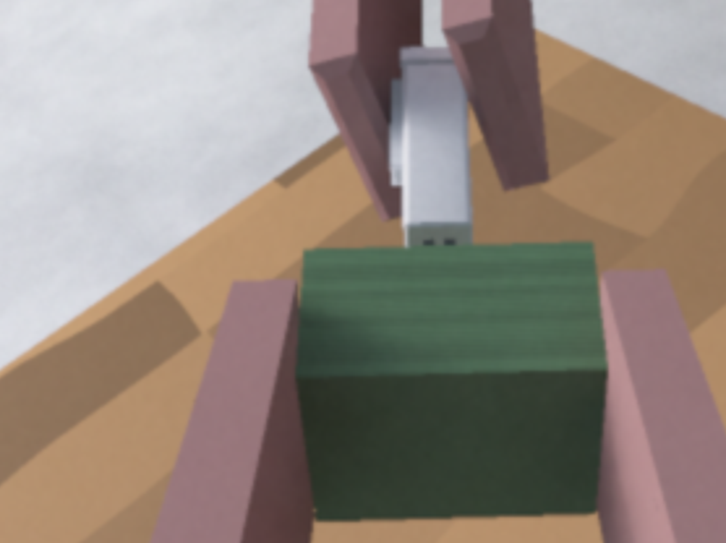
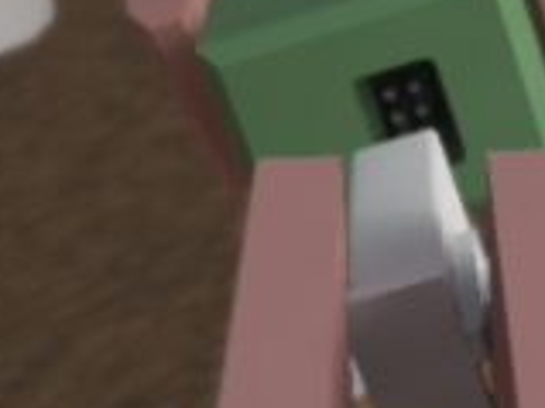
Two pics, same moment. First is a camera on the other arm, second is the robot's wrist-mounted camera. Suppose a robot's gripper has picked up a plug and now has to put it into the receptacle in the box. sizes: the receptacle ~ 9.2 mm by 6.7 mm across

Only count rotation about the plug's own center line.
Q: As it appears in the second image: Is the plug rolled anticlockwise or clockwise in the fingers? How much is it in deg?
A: anticlockwise, 16°
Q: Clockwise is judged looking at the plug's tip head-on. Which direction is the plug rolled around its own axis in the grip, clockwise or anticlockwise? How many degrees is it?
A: clockwise, 16°
